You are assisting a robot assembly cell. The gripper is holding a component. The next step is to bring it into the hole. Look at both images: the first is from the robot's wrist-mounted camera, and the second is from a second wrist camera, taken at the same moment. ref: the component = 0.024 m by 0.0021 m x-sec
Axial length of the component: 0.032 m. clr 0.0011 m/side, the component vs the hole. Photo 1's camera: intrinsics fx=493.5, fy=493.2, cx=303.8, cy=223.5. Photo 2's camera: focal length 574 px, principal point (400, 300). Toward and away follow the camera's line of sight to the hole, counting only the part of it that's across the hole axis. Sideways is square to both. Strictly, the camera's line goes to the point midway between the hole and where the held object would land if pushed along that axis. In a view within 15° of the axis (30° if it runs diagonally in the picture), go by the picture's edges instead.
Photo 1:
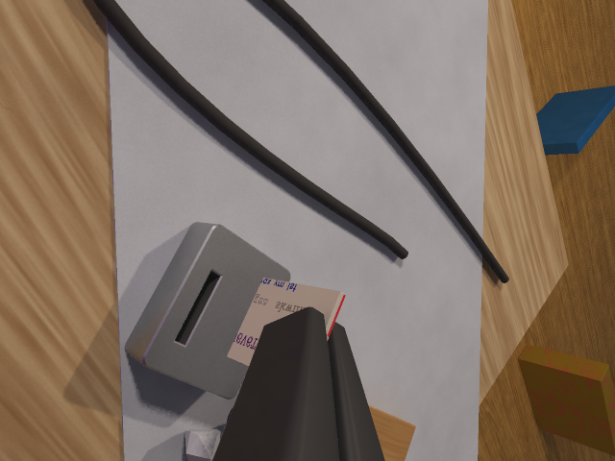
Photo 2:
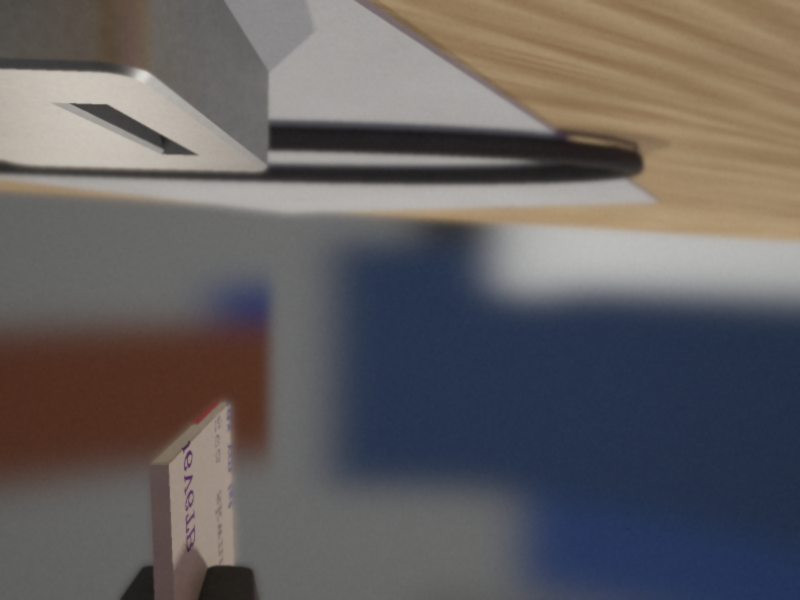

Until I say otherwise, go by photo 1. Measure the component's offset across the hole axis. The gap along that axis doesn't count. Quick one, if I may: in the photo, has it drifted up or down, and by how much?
Up, 2 mm

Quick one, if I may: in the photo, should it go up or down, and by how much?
Down, 2 mm

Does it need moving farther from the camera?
Yes.

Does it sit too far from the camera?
No.

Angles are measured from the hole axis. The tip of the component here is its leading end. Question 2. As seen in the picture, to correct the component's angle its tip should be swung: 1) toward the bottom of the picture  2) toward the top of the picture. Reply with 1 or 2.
2
